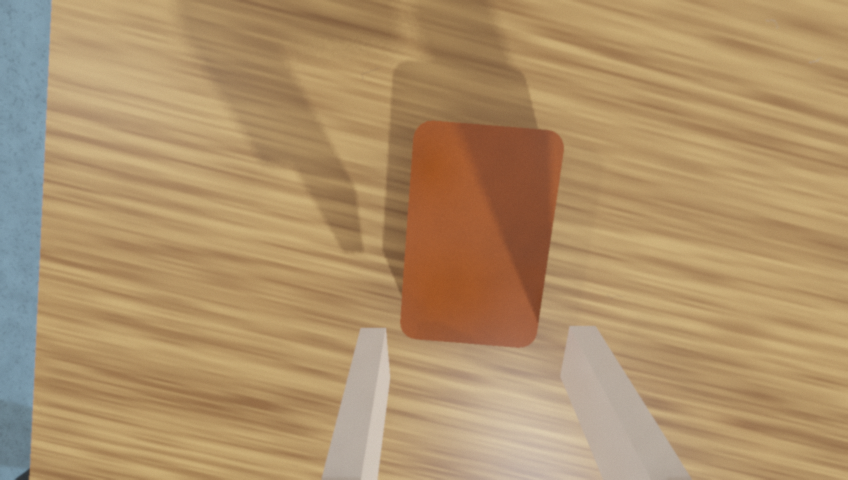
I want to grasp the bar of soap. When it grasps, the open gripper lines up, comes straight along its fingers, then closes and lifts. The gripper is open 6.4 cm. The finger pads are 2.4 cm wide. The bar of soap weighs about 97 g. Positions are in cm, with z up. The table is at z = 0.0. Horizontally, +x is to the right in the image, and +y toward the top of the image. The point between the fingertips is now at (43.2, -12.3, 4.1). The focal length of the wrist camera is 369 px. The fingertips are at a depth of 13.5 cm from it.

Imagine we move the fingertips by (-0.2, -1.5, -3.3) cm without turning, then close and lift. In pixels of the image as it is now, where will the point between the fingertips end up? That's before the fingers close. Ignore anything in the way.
(462, 347)

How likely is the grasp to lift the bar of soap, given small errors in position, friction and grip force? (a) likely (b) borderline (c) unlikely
c
